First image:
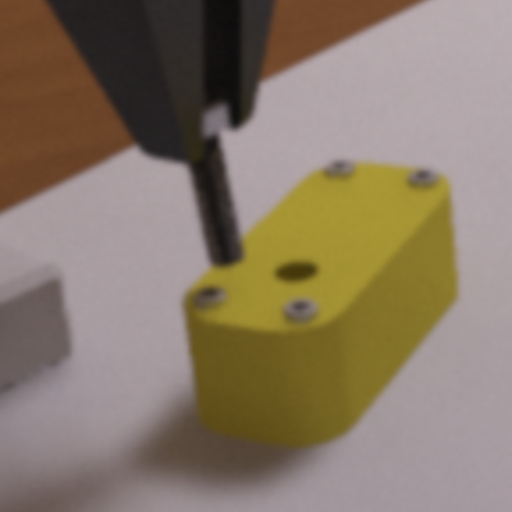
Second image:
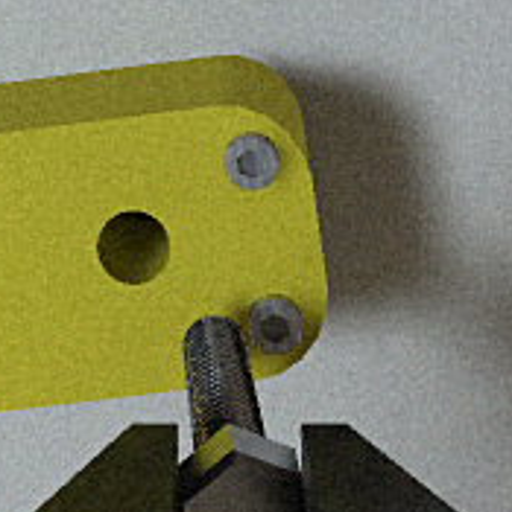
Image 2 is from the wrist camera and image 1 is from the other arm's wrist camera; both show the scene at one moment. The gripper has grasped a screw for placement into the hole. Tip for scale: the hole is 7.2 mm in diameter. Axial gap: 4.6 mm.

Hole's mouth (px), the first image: [296, 271]
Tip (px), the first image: [227, 258]
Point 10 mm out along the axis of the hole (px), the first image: [289, 214]
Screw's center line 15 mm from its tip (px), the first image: [209, 176]
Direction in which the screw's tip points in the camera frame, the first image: [0.17, 0.85, 0.49]
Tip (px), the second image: [213, 345]
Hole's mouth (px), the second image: [133, 247]
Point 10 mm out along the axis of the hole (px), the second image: [124, 291]
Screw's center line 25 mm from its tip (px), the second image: [239, 502]
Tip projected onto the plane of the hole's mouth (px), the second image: [214, 323]
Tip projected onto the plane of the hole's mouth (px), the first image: [230, 284]
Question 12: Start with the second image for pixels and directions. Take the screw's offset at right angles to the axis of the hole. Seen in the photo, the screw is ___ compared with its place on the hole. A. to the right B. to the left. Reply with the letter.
A
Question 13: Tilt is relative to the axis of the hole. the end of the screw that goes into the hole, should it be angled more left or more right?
right
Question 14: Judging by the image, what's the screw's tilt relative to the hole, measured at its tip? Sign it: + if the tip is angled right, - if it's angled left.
-6°
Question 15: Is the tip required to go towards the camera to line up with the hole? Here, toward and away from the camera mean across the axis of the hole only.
Yes
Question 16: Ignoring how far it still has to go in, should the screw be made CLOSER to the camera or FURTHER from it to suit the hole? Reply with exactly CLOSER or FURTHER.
CLOSER
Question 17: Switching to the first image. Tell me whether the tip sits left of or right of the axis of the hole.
Left
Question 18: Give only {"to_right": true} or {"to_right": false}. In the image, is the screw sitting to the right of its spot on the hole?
{"to_right": false}
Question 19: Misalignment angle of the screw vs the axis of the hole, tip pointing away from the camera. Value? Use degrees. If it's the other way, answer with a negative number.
4
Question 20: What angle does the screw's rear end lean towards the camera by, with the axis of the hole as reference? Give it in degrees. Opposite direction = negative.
4
